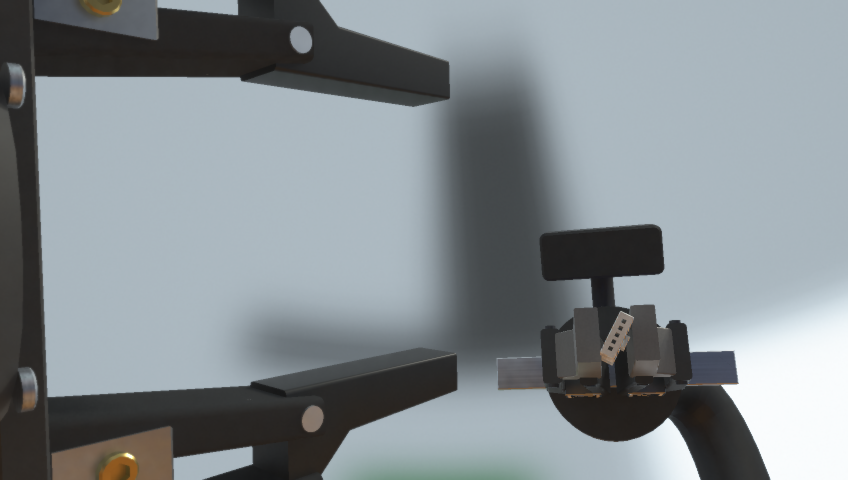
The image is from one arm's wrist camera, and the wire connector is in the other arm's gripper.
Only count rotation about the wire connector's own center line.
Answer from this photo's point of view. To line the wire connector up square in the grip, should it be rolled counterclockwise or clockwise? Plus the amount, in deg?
Counterclockwise, 30°
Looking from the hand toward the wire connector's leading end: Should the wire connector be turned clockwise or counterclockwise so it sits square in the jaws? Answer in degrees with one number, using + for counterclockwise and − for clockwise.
-30
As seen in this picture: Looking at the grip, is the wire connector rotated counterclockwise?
No
